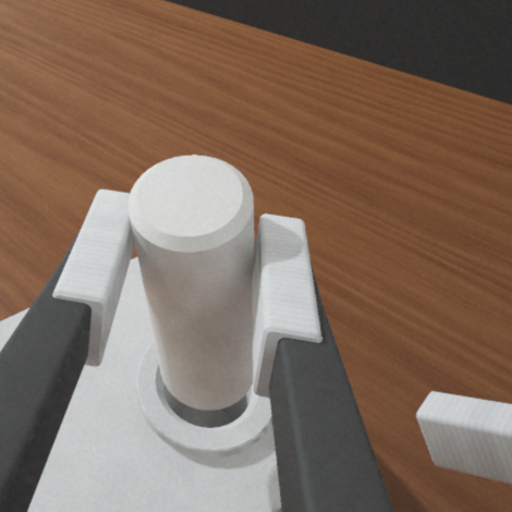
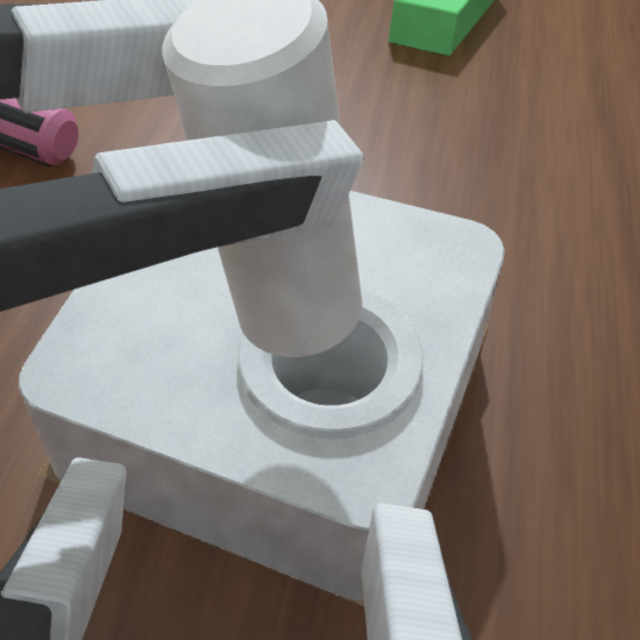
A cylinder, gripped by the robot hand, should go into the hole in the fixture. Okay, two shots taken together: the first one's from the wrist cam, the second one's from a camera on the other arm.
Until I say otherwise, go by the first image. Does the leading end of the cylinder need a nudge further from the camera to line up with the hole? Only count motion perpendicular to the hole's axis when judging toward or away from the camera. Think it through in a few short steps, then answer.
The first image: leading end at (208, 366), hole at (207, 381)
The second image: leading end at (300, 313), hole at (329, 351)
Let g be the gap along the axis, d the offset away from the first image's camera, and s the offset to the right in the first image
s ≈ 0.0 mm
In the first image it looks 3.5 mm out along the axis: 0.54 g + 0.84 d = 3.5
In the second image it looks -6.1 mm across the axis (right is positive): 0.84 d + 0.55 s = -6.1
Solving: g = 17.8 mm, d = -7.3 mm
Answer: yes
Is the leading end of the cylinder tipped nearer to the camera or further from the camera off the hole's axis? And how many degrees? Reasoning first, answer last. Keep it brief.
Leading end at (208, 366)
50 mm back along its center line: (195, 247)
If it were straight, that would be at (218, 230)
The difference has a component of 17.8 px nearer to the camera
At about 3.5 px/mm, that's 17.8 / 3.5 = 5.1 mm
Its back end leans asin(5.1 / 50) = 6° that way, so its leading end points further from the camera
Answer: further, 6°
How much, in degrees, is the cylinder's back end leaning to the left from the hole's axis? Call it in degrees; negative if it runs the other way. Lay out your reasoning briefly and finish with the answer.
Leading end at (208, 366)
50 mm back along its center line: (195, 247)
If it were straight, that would be at (218, 230)
The difference has a component of 21.3 px to the left
At about 4.71 px/mm, that's 21.3 / 4.71 = 4.5 mm
Its back end leans asin(4.5 / 50) = 5° that way, so its leading end points to the right
Answer: +5
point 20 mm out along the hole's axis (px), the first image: (210, 337)
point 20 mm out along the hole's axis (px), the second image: (332, 293)
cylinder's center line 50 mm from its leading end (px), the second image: (259, 115)
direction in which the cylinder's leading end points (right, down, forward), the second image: [0.24, 0.61, 0.75]
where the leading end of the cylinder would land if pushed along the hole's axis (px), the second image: (300, 365)
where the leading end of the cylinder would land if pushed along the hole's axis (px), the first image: (205, 405)
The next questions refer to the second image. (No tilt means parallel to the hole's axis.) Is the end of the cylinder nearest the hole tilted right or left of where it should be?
right
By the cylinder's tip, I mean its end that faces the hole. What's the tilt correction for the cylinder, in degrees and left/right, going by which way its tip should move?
8° left
